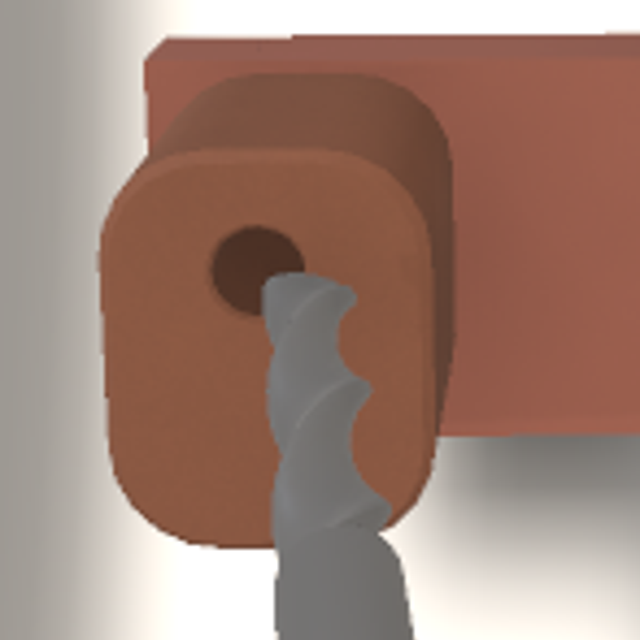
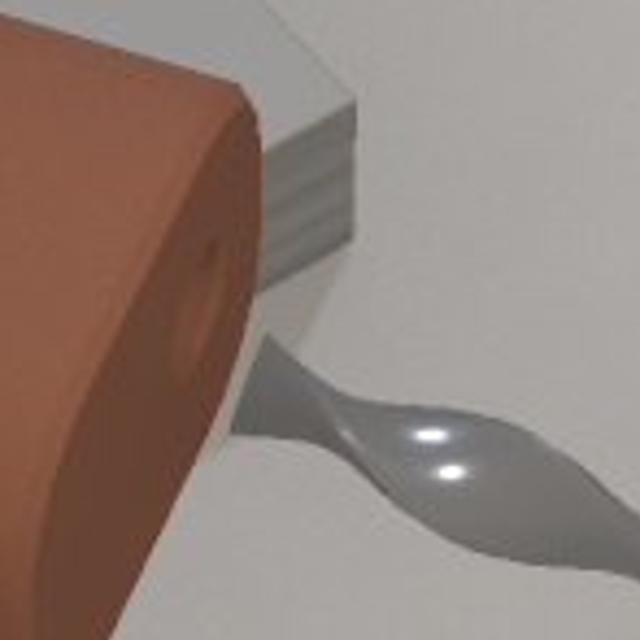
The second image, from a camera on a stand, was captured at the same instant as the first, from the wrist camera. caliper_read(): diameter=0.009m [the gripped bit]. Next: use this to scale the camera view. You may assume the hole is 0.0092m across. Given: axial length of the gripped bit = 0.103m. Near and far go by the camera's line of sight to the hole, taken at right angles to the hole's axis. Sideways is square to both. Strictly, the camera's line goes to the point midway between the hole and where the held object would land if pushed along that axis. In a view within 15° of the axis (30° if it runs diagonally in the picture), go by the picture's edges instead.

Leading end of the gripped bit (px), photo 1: (309, 294)
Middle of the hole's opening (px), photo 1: (257, 273)
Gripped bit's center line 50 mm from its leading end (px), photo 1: (334, 534)
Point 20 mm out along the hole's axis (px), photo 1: (220, 352)
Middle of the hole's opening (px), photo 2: (199, 308)
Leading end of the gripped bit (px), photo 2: (247, 384)
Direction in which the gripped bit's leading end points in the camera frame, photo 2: [-0.91, -0.38, 0.16]
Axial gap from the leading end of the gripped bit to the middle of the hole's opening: 3.7 mm
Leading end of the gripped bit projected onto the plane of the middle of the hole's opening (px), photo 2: (195, 367)
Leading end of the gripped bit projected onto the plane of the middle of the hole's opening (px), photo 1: (314, 280)
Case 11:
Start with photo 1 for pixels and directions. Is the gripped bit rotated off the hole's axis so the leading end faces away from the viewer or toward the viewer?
Away
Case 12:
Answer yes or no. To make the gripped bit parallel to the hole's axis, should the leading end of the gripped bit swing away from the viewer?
No
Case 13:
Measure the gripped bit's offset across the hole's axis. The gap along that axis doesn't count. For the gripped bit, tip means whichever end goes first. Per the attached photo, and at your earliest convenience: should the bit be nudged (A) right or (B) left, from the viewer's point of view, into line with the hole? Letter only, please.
B
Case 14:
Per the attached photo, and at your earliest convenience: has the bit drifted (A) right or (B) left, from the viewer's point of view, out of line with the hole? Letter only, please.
A
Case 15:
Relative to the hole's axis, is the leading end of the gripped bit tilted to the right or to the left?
Left
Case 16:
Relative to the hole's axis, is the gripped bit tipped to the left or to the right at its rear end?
Right
